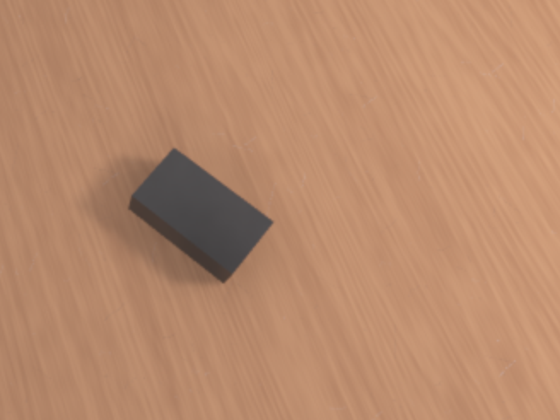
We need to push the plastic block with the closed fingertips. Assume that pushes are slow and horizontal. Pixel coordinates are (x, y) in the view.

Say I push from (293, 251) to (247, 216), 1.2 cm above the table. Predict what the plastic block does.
It slides, and turns counterclockwise by about 10° (seen from above).

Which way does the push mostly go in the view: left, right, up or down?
left
